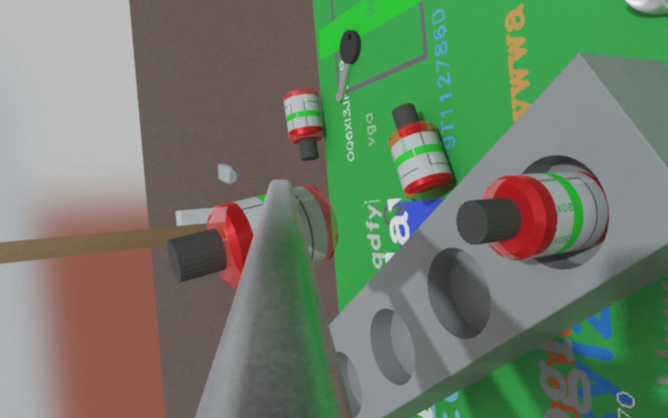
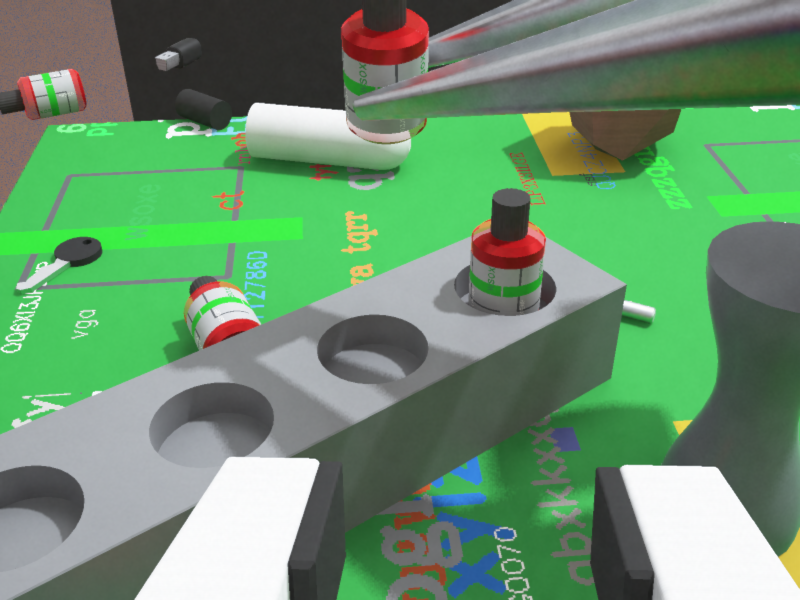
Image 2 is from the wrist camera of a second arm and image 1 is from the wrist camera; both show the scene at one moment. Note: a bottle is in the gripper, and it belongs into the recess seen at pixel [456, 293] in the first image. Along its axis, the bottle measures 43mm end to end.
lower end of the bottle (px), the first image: (321, 222)
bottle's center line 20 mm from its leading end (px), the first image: (258, 238)
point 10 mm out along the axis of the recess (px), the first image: (434, 297)
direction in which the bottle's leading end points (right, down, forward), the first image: [0.85, -0.22, 0.47]
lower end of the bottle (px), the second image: (386, 125)
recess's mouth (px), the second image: (372, 347)
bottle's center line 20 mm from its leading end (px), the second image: (385, 61)
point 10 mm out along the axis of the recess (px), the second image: (371, 319)
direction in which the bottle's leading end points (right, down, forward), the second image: [0.01, 0.73, 0.69]
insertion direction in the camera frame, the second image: [0.01, 0.81, 0.58]
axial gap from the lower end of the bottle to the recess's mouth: 55 mm
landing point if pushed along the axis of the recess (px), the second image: (389, 287)
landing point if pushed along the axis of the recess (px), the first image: (464, 207)

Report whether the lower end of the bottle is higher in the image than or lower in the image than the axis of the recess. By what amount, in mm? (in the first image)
29 mm higher

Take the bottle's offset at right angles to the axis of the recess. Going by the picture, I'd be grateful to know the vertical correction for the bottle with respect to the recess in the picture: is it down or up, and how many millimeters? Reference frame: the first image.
Down, 29 mm

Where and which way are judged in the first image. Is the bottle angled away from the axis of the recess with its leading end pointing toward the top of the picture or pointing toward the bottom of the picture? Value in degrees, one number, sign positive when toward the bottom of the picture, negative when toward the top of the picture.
-8

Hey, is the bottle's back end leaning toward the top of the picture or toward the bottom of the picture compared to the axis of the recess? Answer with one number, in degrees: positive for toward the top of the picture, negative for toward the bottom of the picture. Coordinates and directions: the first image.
-8

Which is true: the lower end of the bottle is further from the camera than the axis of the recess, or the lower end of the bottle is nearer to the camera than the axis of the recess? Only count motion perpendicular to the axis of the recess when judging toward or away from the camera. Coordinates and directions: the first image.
nearer

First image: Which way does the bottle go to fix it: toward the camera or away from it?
Away from the camera, 11 mm.

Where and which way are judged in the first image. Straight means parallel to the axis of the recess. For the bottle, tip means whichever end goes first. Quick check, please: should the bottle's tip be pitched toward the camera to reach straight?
No

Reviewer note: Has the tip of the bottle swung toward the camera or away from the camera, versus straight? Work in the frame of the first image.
The tip has swung 2° toward the camera.
